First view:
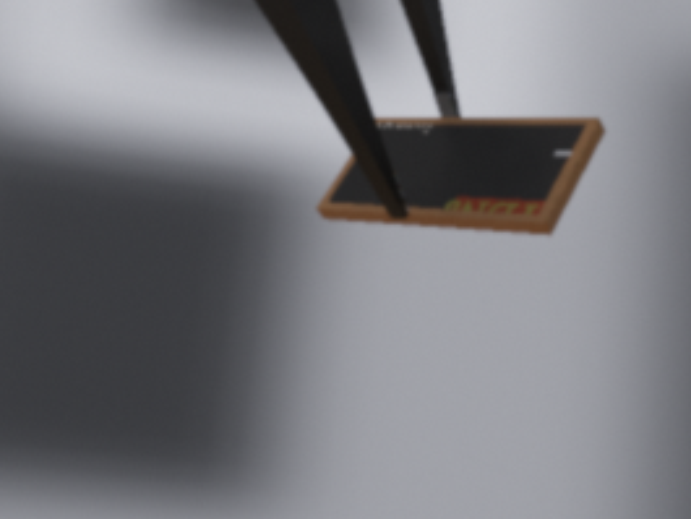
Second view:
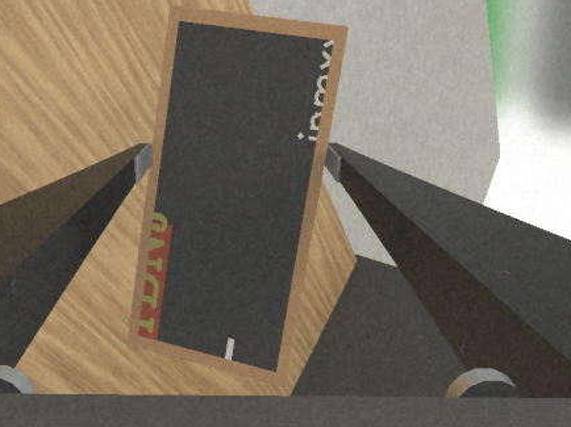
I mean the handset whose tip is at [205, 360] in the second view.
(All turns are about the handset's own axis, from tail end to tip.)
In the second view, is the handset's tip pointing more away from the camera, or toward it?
away
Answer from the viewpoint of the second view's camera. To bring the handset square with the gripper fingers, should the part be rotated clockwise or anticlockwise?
anticlockwise
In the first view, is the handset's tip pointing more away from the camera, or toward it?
toward
